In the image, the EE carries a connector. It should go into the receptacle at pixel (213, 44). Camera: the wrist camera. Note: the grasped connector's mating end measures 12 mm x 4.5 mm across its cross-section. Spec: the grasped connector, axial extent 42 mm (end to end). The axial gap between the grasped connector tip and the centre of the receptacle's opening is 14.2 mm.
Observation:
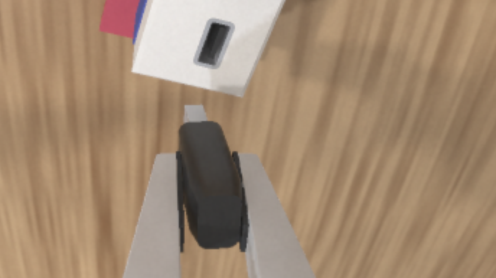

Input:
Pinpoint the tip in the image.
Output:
[193, 127]
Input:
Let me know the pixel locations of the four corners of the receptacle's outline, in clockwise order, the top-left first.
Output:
[211, 21], [230, 26], [215, 65], [197, 61]
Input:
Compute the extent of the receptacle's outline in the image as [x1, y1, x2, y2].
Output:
[197, 21, 230, 65]
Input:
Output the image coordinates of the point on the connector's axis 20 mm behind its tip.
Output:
[204, 166]
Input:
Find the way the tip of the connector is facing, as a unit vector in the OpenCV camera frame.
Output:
[-0.07, -0.47, 0.88]
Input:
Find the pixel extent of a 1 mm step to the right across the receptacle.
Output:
4.1
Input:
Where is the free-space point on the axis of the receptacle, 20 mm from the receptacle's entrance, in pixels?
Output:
[217, 94]
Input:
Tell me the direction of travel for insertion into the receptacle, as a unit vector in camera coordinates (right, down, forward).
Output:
[0.03, -0.69, 0.72]
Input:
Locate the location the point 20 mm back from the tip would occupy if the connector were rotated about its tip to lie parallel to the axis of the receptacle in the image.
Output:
[194, 186]
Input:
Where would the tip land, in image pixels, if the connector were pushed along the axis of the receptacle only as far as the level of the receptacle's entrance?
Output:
[192, 91]
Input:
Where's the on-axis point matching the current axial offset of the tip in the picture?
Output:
[216, 78]
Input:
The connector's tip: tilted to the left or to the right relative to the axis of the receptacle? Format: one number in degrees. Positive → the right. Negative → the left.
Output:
-7
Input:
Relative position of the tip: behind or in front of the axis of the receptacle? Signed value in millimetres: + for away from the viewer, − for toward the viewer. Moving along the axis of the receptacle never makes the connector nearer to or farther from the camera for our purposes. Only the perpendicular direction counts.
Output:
+14
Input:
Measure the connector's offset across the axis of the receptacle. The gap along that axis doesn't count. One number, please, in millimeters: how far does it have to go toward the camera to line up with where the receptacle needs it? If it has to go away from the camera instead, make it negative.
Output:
+14 mm
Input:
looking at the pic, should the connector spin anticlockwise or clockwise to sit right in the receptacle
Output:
clockwise
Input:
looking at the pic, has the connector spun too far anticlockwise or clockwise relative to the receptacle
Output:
anticlockwise
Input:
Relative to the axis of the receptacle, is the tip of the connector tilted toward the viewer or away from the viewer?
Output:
away
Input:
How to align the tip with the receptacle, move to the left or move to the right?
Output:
right
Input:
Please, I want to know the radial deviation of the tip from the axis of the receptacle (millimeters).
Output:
16
